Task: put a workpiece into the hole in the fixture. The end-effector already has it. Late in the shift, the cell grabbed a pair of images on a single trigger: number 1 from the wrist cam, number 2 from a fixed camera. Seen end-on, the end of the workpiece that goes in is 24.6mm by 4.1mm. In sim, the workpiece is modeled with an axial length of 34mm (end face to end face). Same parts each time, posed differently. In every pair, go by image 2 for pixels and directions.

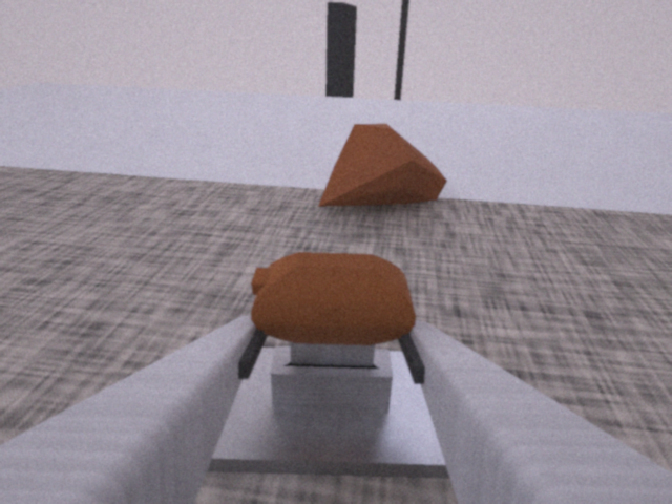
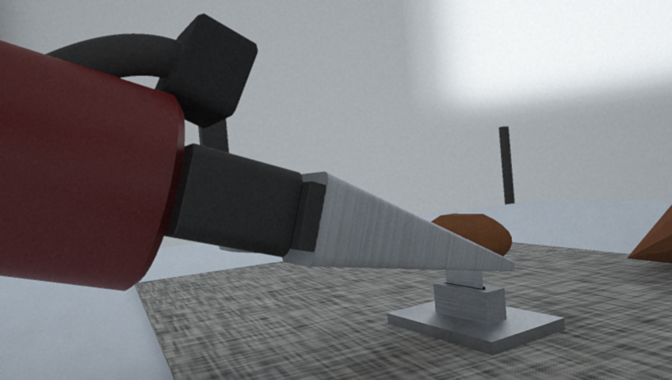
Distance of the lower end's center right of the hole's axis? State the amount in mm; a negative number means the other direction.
0
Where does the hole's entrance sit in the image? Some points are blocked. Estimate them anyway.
[467, 285]
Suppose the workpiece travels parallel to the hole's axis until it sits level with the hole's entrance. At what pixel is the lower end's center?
[467, 285]

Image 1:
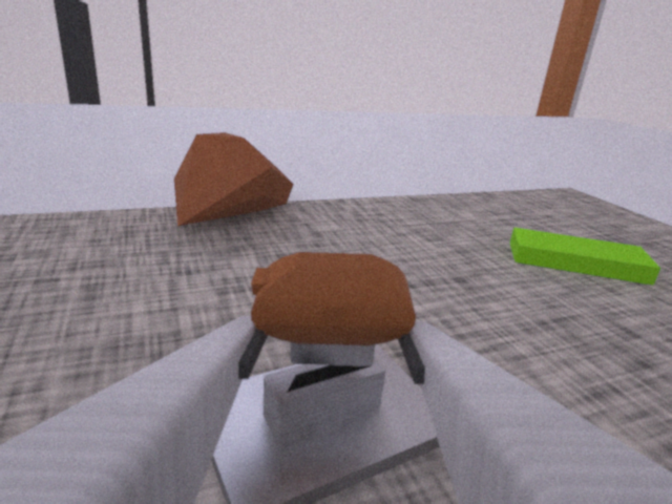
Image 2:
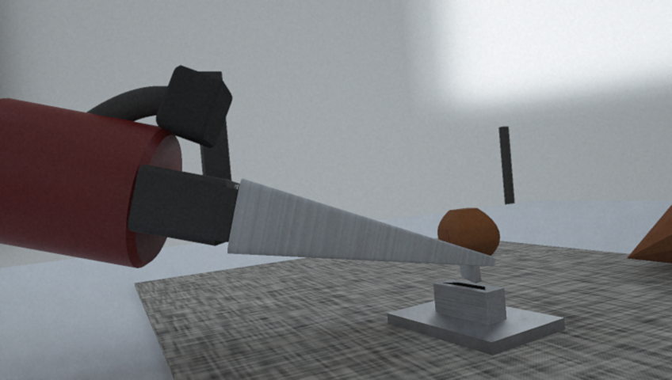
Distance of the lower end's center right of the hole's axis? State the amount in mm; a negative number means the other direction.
3
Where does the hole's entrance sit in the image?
[467, 285]
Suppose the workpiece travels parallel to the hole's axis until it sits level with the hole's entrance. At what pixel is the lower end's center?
[472, 285]

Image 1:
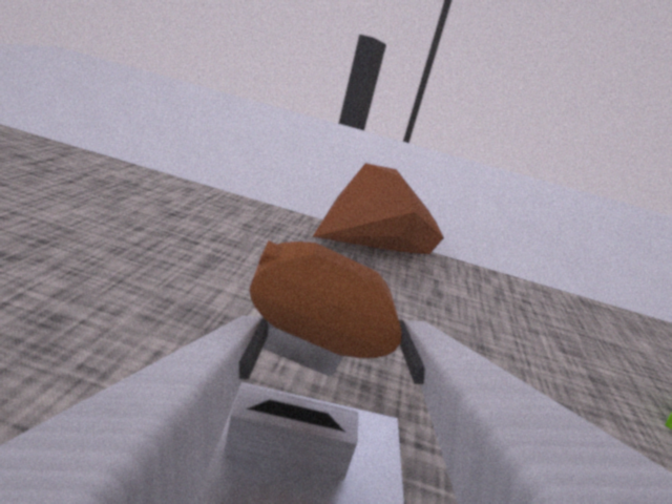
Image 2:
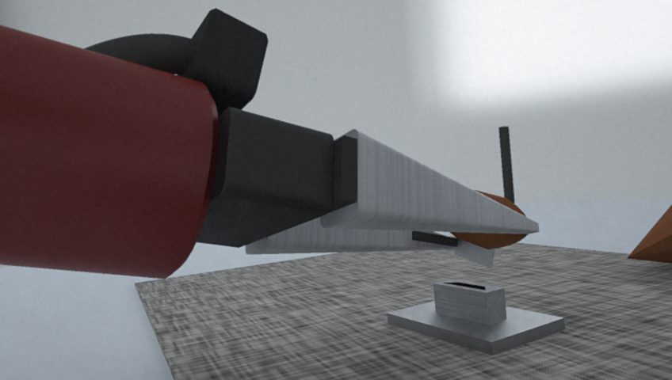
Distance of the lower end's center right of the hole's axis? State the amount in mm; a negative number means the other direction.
5
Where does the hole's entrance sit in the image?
[467, 285]
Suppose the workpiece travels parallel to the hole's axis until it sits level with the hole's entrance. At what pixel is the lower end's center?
[476, 280]

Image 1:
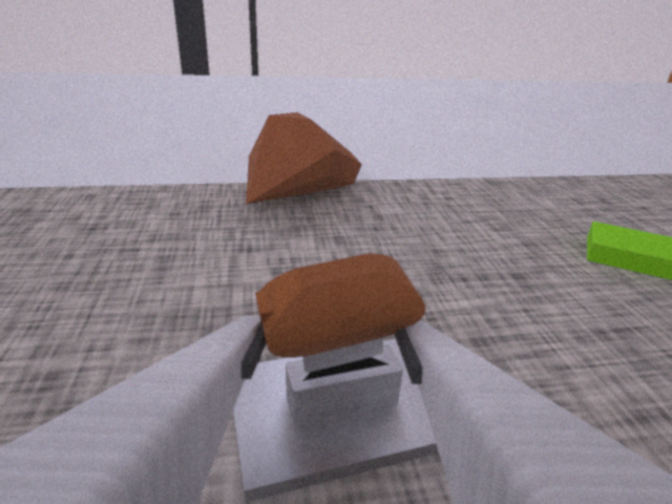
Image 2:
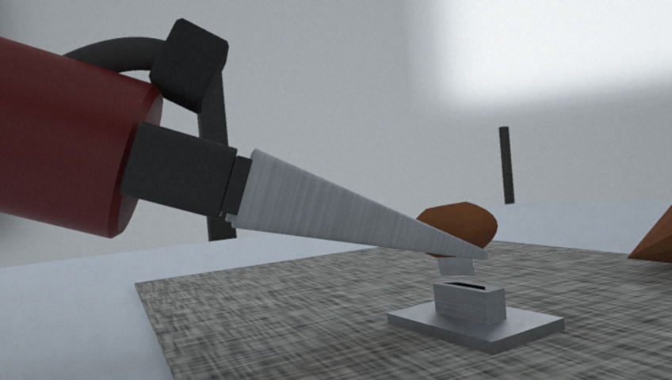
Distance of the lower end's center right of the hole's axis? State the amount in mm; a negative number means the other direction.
-3
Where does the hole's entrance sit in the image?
[467, 285]
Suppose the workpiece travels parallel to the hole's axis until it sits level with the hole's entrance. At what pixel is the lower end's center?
[461, 285]

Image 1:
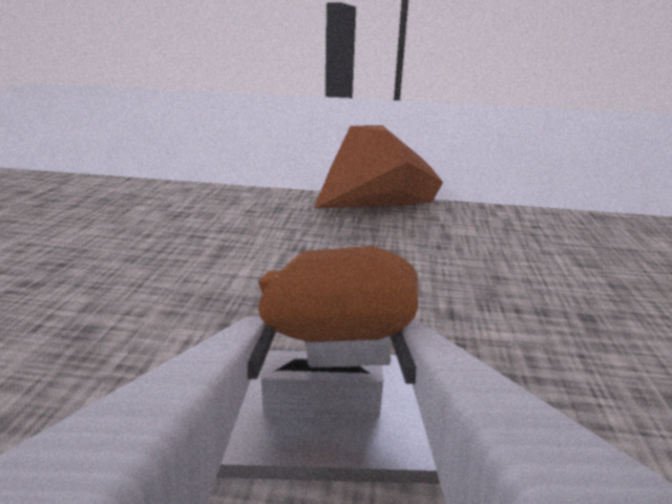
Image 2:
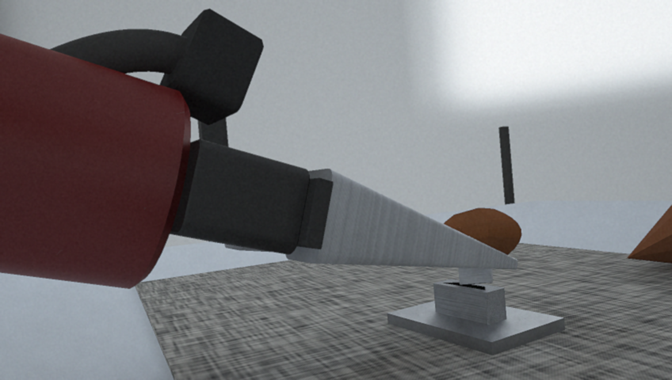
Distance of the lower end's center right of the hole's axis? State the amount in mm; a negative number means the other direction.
5
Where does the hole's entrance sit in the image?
[467, 285]
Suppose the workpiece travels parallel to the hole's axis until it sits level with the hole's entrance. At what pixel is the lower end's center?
[478, 287]
